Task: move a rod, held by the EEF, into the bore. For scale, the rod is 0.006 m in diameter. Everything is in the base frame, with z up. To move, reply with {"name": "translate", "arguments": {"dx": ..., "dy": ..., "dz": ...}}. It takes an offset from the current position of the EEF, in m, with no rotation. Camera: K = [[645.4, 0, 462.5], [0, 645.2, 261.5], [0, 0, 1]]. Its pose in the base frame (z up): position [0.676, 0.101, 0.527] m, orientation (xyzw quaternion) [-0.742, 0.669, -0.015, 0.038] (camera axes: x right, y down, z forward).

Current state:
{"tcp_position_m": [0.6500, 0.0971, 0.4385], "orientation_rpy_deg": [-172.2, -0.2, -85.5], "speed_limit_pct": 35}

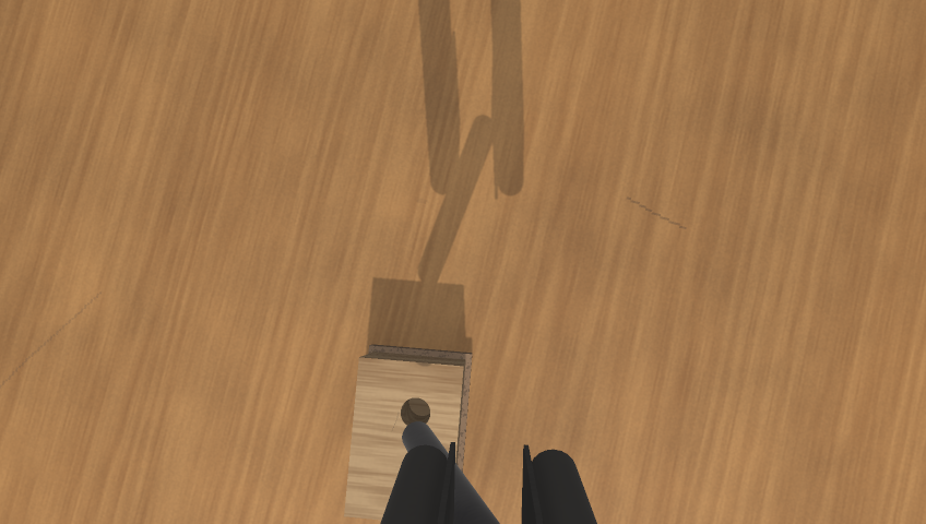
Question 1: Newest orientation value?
[-172.2, -0.2, -85.5]

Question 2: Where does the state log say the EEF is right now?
[0.6500, 0.0971, 0.4385]

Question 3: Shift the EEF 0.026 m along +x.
{"name": "translate", "arguments": {"dx": 0.0260, "dy": 0.0000, "dz": 0.0000}}

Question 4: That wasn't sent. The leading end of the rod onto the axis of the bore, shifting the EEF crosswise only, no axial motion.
{"name": "translate", "arguments": {"dx": 0.0011, "dy": 0.0024, "dz": 0.0000}}
